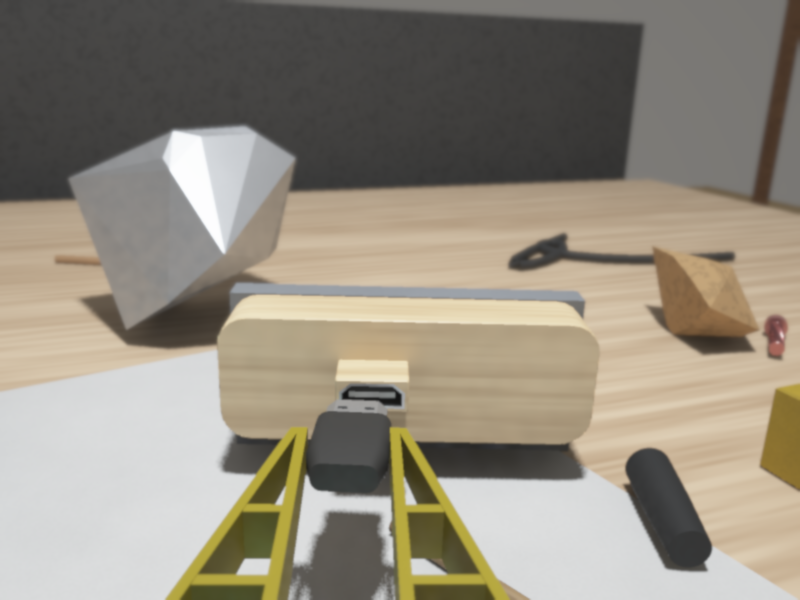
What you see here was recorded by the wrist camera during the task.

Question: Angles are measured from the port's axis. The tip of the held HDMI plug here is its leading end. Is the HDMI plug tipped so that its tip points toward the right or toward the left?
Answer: Its tip points toward the right.
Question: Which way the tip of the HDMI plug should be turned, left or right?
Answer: It should be turned to the left.
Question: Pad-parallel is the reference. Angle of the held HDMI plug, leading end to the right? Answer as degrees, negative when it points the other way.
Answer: 4
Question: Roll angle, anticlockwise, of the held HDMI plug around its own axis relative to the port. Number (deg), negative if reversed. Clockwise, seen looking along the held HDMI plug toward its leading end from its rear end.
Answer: 0
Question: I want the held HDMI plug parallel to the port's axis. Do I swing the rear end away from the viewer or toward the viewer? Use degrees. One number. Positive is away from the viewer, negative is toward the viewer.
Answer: 1
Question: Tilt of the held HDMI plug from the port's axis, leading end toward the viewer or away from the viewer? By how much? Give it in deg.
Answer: 1° away
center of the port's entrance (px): (371, 396)
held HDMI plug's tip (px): (357, 408)
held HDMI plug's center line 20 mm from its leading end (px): (349, 450)
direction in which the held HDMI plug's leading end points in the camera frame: [0.04, -0.28, 0.96]
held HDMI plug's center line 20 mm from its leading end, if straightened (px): (353, 453)
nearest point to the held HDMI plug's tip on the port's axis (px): (371, 409)
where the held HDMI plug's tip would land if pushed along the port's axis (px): (358, 395)
